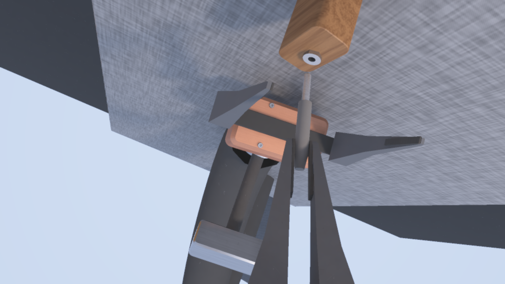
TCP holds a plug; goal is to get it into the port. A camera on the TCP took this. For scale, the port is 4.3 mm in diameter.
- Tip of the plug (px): (307, 74)
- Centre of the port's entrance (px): (311, 59)
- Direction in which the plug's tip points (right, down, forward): [0.14, -0.91, 0.39]
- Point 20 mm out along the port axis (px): (301, 90)
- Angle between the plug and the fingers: 24°
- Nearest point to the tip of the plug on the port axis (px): (307, 73)
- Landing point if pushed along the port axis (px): (312, 60)
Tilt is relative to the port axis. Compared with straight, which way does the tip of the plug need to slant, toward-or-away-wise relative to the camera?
Toward the camera
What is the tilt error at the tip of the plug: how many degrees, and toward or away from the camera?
4° away from the camera
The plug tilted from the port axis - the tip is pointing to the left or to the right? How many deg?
Left, 10°
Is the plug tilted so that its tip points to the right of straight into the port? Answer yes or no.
no
